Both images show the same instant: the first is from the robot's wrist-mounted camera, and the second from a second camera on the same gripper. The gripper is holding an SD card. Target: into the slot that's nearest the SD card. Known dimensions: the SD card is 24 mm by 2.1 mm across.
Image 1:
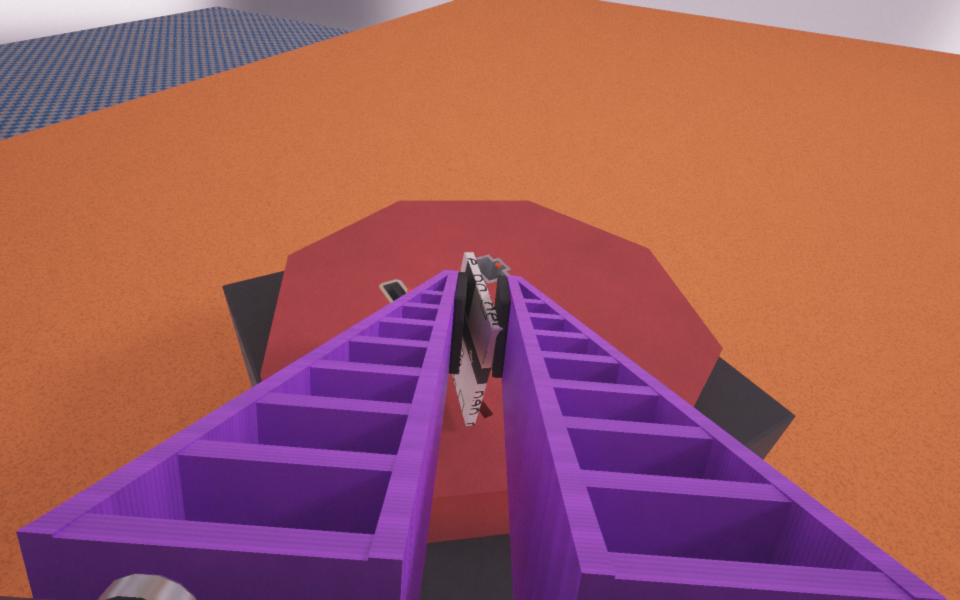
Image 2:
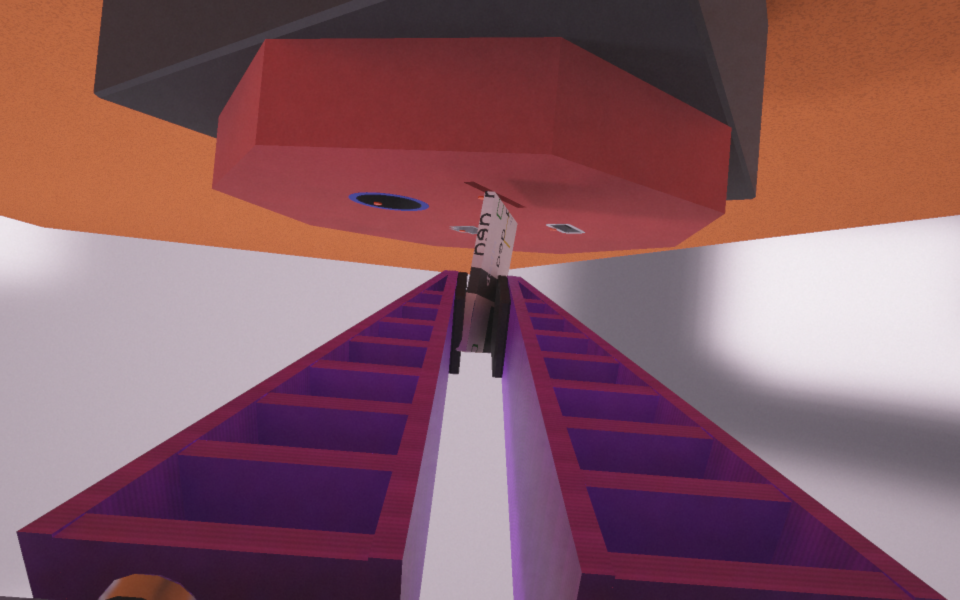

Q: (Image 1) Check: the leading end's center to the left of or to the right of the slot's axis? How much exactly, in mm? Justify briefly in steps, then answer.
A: Leading end at (458, 385), slot at (463, 382)
Gap along the axis ≈ 3.5 mm
Pushed straight in, it lands at (458, 394)
Its miss has a component of 4.7 px to the left
Scale that way ≈ 3.93 px/mm
Offset = 4.7 / 3.93 = 1.2 mm
Answer: 1.2 mm left
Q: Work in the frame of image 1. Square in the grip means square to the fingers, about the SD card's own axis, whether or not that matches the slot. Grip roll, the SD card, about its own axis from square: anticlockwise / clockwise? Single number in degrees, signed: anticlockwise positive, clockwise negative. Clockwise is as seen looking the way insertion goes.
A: +17
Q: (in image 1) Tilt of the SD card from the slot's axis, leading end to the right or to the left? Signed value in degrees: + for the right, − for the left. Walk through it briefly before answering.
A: Leading end at (458, 385)
30 mm back along its center line: (480, 294)
If it were straight, that would be at (466, 289)
The difference has a component of 14.0 px to the right
At about 4.77 px/mm, that's 14.0 / 4.77 = 2.9 mm
Its tail end leans asin(2.9 / 30) = 6° that way, so its leading end points to the left
Answer: -6
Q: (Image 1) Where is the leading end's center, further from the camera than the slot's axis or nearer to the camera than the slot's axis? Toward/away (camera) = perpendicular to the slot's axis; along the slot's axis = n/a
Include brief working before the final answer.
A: Image 1: leading end at (458, 385), slot at (463, 382)
Image 2: leading end at (503, 208), slot at (497, 196)
Let g be the gap along the axis, d the offset away from image 1's camera, and s the offset to the right in image 1
s ≈ -1.2 mm
In image 1 it looks -0.7 mm out along the axis: 0.67 g + 0.74 d + 0.01 s = -0.7
In image 2 it looks 2.5 mm out along the axis: 0.97 g + 0.23 d - 0.01 s = 2.5
Solving: g = 3.5 mm, d = -4.1 mm
Answer: nearer
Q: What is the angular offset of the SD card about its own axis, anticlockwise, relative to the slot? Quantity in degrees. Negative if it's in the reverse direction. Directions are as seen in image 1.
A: -17
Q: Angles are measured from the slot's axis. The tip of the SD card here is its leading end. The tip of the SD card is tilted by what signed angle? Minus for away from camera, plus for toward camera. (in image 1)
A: -2°
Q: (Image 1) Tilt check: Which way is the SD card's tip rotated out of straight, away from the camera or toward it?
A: The tip is rotated 2° away from the camera.
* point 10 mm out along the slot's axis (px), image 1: (466, 355)
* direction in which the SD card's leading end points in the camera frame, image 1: [-0.18, 0.74, 0.65]
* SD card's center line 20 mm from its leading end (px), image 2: (486, 297)
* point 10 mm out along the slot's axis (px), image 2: (494, 239)
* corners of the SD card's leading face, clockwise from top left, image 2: (485, 190), (495, 191), (517, 222), (509, 221)
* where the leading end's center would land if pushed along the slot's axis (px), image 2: (504, 192)
